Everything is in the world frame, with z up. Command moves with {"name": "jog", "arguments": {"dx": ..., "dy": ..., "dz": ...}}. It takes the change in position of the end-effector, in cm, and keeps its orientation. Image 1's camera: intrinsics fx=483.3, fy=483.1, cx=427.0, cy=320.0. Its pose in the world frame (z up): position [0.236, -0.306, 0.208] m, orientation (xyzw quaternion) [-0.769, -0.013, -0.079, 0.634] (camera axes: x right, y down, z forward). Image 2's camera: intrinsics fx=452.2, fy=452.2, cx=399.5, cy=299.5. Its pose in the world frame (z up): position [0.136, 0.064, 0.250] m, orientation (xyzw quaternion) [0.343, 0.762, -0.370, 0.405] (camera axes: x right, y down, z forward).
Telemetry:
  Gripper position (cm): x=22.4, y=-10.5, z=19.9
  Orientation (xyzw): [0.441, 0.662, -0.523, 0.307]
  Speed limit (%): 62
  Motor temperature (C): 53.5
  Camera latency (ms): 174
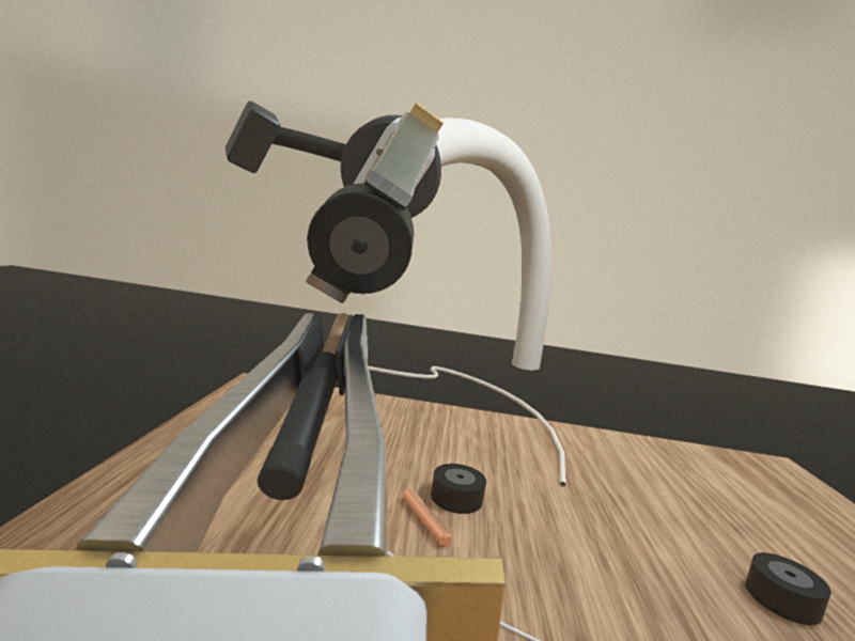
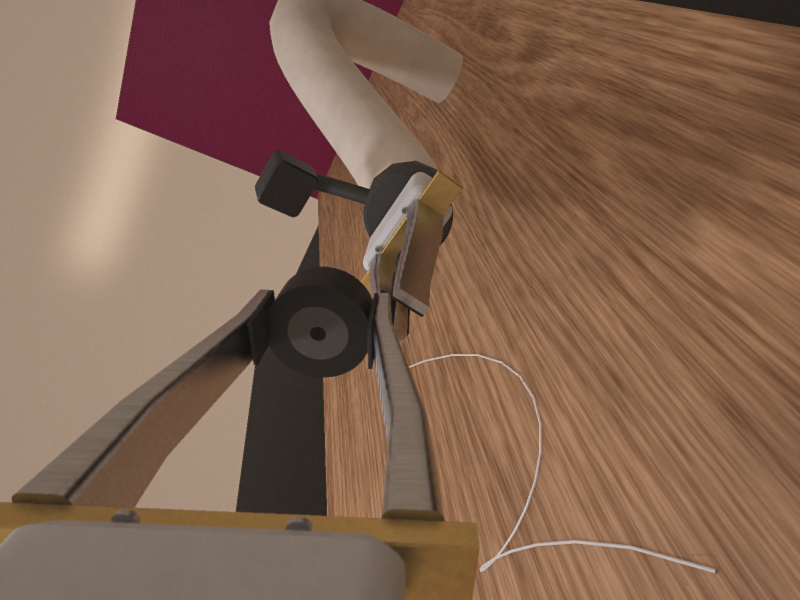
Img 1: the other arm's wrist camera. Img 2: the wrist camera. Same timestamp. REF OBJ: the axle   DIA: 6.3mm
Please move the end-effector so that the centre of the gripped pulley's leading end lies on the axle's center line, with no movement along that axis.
{"name": "jog", "arguments": {"dx": -0.4, "dy": 0.9, "dz": -3.2}}

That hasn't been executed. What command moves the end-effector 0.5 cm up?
{"name": "jog", "arguments": {"dx": 0.0, "dy": 0.0, "dz": 0.5}}
